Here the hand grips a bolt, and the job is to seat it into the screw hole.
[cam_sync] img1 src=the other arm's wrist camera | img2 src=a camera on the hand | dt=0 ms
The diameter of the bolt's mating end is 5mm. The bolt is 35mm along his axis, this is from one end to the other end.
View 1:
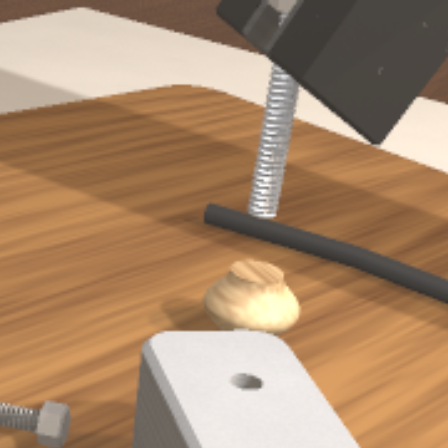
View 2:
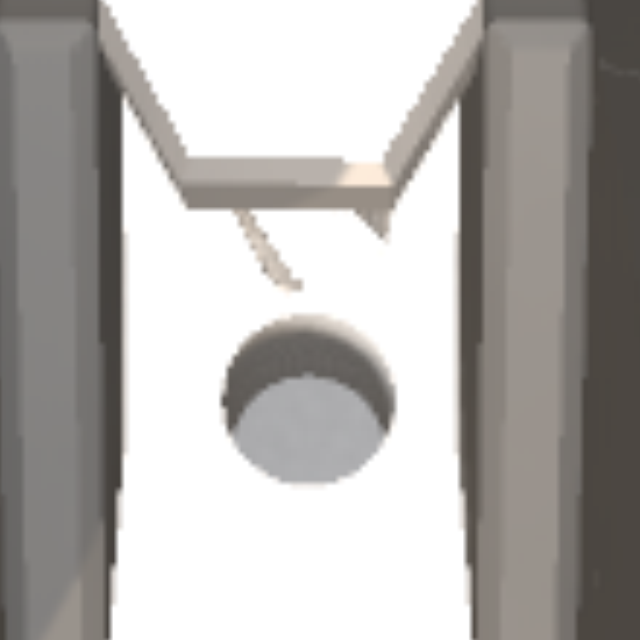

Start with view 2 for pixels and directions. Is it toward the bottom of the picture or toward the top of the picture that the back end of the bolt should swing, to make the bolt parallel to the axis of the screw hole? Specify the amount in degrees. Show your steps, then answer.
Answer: Tip at (307,212)
30 mm back along its center line: (291,37)
If it were straight, that would be at (308,21)
The difference has a component of 16.2 px toward the bottom of the picture
At about 44.33 px/mm, that's 16.2 / 44.33 = 0.4 mm
Its back end leans asin(0.4 / 30) = 1° that way, so its tip points toward the top of the picture
So: Up, 1°
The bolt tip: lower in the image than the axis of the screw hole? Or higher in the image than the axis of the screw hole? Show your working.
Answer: Tip at (307,212), screw hole at (308,399)
Gap along the axis ≈ 30.8 mm
Pushed straight in, it lands at (306,334)
Its miss has a component of 64.8 px toward the top of the picture
Scale that way ≈ 28.22 px/mm
Offset = 64.8 / 28.22 = 2.3 mm
So: Higher
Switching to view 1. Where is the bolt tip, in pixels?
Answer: (261,213)
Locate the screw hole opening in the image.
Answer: (246,381)
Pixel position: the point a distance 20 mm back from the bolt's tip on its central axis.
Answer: (284,82)
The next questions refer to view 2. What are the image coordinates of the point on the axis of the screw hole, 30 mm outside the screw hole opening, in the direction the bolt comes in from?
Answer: (310,294)
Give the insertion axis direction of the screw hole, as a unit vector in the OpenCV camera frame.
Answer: [0.00, 0.17, 0.98]
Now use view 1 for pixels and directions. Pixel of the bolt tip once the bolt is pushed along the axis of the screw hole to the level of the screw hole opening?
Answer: (234,382)
